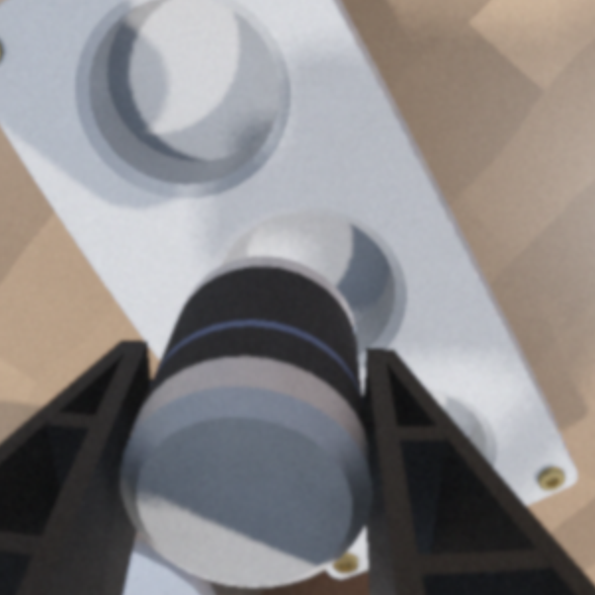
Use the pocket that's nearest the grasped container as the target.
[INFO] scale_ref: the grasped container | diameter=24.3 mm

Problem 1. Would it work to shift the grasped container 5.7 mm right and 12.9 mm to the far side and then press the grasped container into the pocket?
No. Swing the grasped container's tail end 6° to the far side, pivoting on its leading end. Then make that move, and slide it straight in.
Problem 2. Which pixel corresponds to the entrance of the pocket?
(306, 300)
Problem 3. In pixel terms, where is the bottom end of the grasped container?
(266, 334)
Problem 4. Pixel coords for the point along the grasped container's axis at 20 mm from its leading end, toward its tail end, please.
(256, 407)
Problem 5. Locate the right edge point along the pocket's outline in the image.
(395, 306)
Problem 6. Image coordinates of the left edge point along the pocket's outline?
(215, 293)
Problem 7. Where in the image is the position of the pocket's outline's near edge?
(312, 217)
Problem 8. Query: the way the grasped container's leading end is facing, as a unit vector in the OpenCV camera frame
[-0.05, -0.24, 0.97]
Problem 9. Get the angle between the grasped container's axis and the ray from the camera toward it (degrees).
25
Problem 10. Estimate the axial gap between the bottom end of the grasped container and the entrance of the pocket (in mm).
34.0
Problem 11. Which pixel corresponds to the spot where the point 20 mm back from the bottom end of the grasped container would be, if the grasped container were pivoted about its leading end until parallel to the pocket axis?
(257, 423)
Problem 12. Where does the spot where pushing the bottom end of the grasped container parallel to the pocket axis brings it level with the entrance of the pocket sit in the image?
(278, 233)
